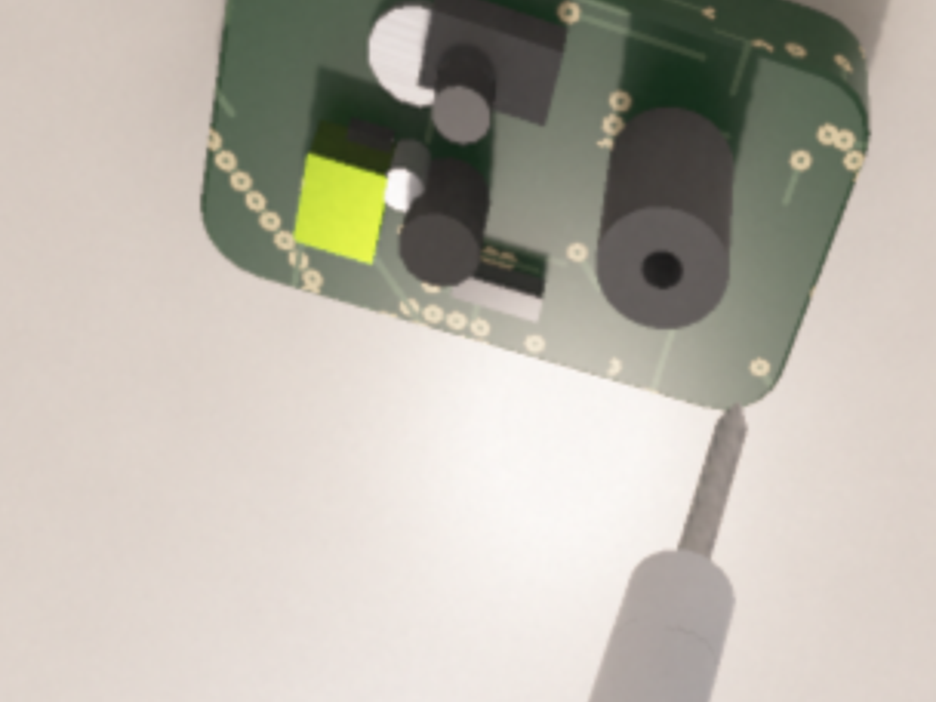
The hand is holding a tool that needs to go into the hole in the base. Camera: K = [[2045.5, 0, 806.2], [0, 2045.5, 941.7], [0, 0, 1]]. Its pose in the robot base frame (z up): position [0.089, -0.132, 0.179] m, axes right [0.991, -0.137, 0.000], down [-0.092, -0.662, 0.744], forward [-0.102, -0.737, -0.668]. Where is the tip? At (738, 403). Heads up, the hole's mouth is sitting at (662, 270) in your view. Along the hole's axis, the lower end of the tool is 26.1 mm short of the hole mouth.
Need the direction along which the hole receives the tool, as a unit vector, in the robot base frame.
[0.00, 0.00, -1.00]
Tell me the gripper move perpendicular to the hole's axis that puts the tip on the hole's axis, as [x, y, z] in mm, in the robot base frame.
[-7.2, -4.4, 0.0]
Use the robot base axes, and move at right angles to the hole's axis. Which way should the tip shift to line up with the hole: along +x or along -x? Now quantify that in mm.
7.2 mm -x
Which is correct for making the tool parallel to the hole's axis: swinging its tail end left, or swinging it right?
Right
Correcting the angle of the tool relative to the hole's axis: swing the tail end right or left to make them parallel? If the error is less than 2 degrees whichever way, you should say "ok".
Right
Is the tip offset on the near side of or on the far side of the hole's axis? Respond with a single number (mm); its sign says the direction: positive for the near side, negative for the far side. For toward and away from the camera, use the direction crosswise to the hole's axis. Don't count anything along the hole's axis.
6.0
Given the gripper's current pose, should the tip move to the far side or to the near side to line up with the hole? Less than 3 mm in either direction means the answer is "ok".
Far side
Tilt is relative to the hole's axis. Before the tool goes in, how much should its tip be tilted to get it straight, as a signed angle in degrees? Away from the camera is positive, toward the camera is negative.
-4°
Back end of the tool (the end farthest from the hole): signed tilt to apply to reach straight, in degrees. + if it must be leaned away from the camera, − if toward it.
4°
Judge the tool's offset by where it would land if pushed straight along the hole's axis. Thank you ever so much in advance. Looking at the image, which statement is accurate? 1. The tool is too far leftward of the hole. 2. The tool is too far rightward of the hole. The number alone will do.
2
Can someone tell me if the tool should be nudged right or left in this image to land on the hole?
It should be nudged left.
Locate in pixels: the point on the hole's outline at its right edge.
(683, 271)
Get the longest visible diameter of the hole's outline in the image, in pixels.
43
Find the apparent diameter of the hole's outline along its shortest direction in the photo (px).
38
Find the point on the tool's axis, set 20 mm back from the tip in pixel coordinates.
(688, 570)
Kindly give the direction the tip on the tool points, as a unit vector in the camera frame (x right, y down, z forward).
[0.12, -0.68, 0.72]
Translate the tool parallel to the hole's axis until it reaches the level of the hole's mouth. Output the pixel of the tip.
(746, 204)
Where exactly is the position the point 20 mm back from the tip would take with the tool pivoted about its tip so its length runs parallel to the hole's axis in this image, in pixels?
(731, 595)
